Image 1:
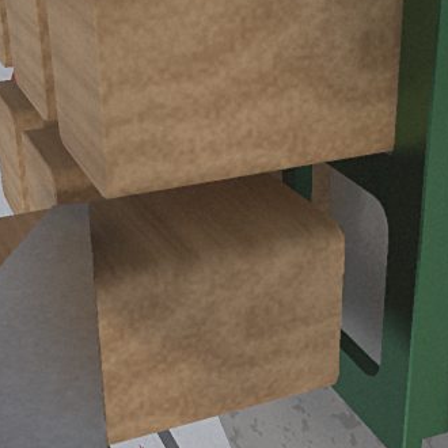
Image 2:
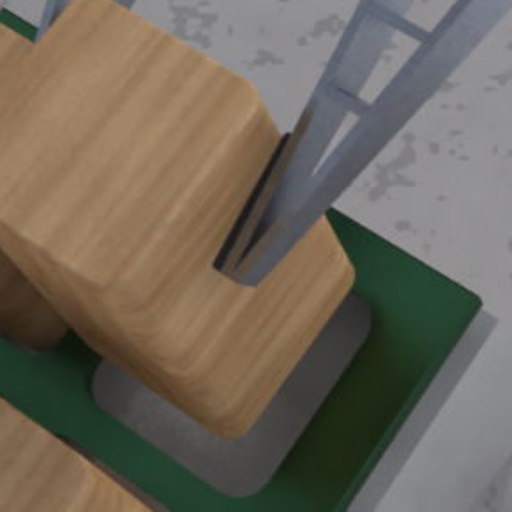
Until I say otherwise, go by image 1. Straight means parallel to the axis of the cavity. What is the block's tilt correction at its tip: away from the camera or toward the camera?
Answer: The tip needs 2° toward the camera.
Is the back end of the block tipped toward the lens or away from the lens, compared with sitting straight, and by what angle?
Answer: Toward the lens, 2°
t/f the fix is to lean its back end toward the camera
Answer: false
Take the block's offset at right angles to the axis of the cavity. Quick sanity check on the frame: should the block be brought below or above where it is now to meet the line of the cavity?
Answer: Above
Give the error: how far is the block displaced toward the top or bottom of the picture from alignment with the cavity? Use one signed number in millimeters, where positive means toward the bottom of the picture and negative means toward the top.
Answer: +1.2 mm
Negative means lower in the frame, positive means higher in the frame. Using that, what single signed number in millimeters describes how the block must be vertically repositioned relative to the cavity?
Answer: +1.2 mm
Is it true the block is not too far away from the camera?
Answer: Yes
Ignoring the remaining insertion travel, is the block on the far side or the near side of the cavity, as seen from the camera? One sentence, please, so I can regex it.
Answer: It is on the near side.
